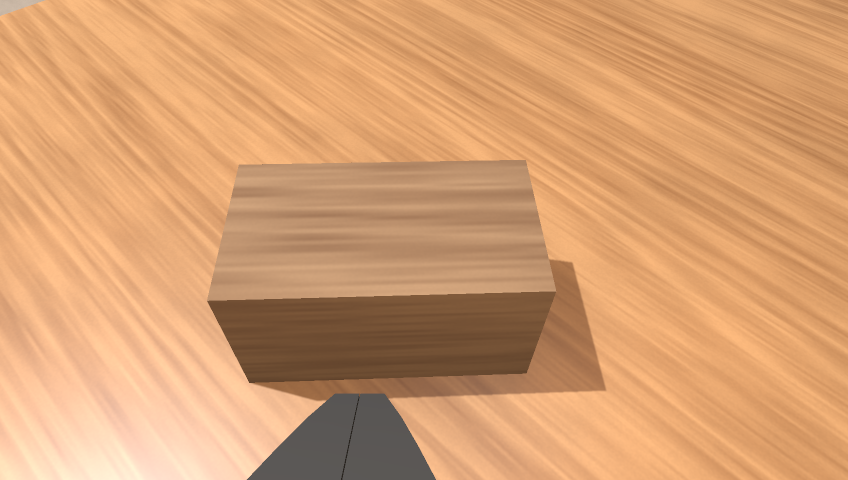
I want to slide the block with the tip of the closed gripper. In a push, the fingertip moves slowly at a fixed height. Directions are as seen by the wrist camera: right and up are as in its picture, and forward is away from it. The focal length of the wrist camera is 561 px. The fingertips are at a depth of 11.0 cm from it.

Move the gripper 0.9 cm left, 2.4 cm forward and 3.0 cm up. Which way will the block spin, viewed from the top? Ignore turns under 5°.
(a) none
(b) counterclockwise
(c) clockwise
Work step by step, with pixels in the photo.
The push goes from (360, 424) to (336, 264).
In the photo, it goes mostly up.
The center of mass is at (386, 272). Projected to the push's height, it's at (384, 240).
The push's line passes left of the center of mass.
Pushing up, left of the center of mass, turns it clockwise.
Answer: c
